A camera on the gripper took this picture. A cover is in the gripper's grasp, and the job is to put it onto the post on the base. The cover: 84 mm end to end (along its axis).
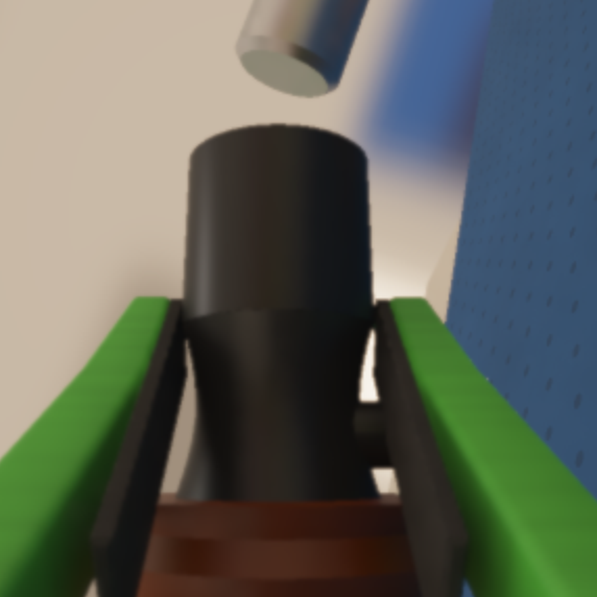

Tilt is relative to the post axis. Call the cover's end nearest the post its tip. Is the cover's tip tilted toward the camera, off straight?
No.
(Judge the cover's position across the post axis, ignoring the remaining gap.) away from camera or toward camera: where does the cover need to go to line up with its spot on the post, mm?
away from camera, 4.3 mm
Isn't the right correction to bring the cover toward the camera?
No
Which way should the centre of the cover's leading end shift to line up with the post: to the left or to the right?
left
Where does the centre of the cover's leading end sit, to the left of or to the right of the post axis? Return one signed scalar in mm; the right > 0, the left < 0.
+3.4
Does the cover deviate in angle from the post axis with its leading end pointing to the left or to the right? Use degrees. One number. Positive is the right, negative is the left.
-18
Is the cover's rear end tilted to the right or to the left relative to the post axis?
right
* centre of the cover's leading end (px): (278, 163)
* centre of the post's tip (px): (283, 74)
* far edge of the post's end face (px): (278, 91)
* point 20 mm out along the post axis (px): (233, 208)
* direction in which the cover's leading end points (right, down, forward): [0.00, -0.94, 0.33]
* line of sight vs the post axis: 67°
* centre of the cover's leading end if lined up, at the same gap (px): (251, 162)
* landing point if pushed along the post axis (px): (311, 72)
